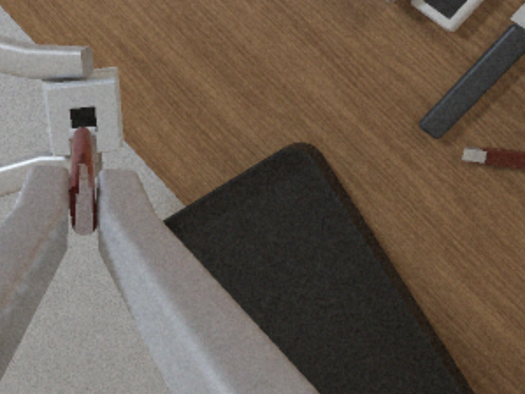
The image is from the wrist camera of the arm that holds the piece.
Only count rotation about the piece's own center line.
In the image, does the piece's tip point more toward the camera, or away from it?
away

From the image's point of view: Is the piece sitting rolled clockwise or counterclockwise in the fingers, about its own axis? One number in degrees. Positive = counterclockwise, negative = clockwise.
9.0

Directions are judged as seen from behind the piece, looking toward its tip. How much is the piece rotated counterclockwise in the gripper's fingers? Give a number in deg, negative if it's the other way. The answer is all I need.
9.0
